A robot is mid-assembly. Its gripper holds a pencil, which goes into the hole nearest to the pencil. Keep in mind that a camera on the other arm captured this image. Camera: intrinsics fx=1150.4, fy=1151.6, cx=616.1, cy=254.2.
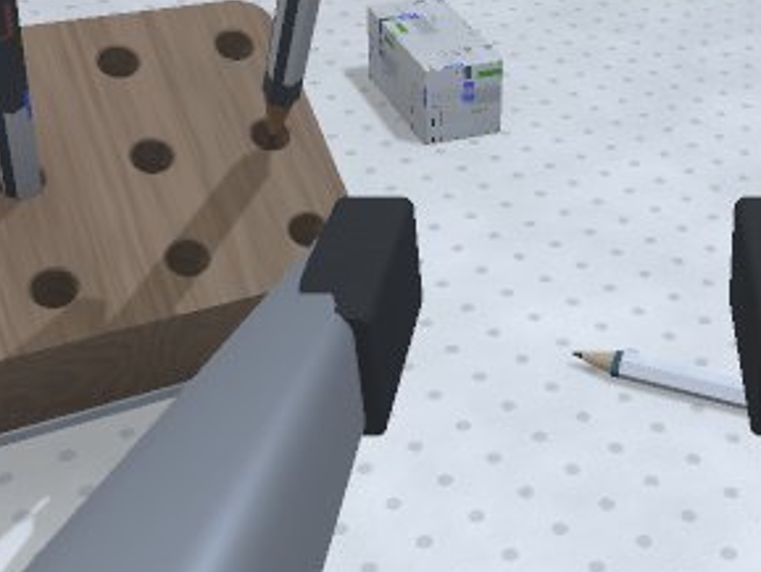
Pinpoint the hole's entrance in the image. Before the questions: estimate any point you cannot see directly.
(270, 133)
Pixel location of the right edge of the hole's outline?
(290, 137)
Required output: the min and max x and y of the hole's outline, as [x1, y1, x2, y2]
[251, 118, 290, 149]
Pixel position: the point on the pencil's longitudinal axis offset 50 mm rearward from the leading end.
(293, 27)
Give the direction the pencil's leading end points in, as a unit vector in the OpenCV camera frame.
[-0.35, 0.50, 0.79]
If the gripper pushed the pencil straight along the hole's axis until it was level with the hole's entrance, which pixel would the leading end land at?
(271, 142)
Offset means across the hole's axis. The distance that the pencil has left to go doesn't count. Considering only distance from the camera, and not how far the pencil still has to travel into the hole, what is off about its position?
It is too close to the camera
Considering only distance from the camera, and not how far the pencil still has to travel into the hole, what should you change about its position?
Move it farther from the camera
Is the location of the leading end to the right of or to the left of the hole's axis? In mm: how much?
right, 0.5 mm
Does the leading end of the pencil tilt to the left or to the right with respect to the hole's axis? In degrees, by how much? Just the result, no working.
left, 1°
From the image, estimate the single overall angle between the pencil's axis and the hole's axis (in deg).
2°
